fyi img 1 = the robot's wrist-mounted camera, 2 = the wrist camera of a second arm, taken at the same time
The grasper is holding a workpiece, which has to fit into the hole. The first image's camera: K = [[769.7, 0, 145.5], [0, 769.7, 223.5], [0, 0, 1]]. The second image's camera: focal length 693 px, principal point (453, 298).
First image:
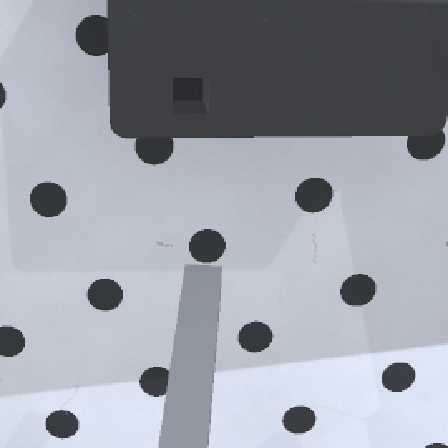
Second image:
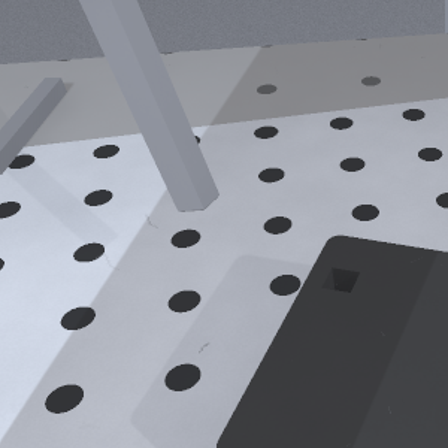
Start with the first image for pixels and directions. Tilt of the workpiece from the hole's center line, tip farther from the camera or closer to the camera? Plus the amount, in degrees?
Closer, 12°
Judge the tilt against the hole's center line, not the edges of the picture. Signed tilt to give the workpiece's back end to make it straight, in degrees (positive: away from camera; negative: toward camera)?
-12°
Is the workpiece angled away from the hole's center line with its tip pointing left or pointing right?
Right
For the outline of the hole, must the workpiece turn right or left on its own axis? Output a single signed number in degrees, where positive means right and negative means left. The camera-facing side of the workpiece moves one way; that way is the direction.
0
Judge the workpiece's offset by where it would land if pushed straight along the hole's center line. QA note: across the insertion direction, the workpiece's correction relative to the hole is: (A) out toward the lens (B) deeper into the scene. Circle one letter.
A
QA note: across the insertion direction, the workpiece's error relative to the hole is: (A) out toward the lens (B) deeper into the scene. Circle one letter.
B
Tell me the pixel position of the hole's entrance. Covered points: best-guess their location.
(190, 96)
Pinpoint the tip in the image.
(203, 278)
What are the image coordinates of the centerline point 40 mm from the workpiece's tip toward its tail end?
(186, 429)
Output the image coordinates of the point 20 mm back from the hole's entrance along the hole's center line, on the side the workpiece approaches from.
(197, 116)
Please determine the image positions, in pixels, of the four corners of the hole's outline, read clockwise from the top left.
(172, 78), (209, 78), (208, 114), (172, 115)
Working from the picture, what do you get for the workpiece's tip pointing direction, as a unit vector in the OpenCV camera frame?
[0.13, -0.57, 0.81]
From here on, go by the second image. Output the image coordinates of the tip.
(199, 204)
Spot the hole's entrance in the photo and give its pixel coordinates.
(341, 279)
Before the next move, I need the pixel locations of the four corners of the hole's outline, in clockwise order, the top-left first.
(331, 267), (360, 272), (350, 292), (321, 287)
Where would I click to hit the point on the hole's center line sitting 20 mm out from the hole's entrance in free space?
(332, 220)
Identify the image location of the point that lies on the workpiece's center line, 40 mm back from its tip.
(126, 40)
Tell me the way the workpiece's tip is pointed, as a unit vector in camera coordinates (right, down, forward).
[0.20, 0.82, 0.54]
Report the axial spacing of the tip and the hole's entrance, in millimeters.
20 mm
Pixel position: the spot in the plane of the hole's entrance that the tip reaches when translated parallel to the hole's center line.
(217, 264)
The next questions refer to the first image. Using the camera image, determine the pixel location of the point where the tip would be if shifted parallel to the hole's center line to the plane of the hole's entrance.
(196, 242)
